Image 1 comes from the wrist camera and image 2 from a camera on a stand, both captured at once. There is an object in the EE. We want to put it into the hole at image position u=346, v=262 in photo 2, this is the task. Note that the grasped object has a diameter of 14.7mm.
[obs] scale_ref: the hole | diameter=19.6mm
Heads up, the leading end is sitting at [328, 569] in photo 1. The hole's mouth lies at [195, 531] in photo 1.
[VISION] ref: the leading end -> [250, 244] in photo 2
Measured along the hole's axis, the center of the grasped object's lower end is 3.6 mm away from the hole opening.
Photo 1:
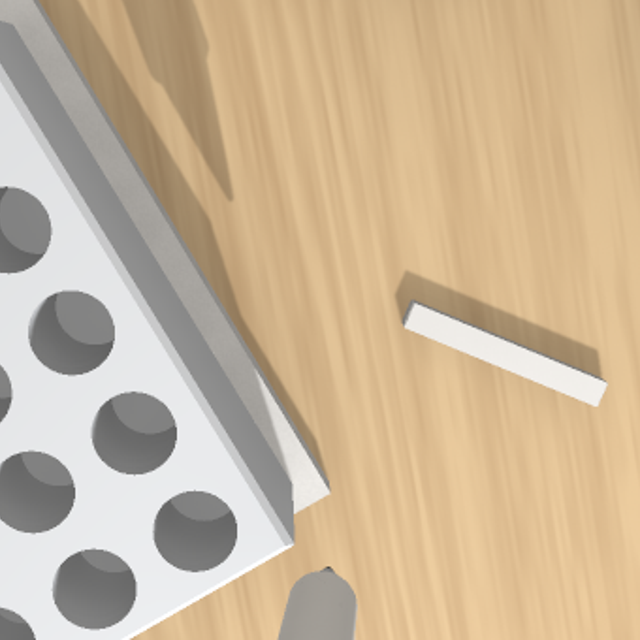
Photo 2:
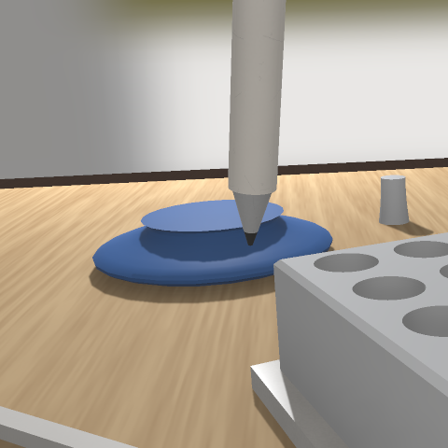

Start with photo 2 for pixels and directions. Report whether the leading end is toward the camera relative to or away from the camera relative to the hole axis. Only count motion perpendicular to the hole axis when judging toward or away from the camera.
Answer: away

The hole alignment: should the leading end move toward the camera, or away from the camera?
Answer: toward

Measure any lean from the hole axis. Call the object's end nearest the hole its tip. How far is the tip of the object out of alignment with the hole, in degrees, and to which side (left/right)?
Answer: 6.2 degrees, left

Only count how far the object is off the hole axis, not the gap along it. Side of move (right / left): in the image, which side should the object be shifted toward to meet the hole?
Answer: Right

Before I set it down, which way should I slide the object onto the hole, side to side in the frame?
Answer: Right

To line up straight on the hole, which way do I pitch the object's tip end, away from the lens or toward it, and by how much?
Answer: Toward the lens, 6.2°

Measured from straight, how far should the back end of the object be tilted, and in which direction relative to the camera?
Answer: 6.2°, away from the camera
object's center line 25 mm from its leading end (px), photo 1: [320, 619]
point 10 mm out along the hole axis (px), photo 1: [191, 552]
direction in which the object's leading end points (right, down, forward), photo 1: [0.10, -0.01, 0.99]
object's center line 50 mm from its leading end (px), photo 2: [256, 84]
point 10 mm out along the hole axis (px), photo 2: [345, 230]
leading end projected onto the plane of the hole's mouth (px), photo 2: [251, 256]
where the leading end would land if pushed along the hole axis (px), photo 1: [328, 561]

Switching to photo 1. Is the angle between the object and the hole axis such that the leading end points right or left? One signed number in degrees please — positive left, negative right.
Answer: -7.4
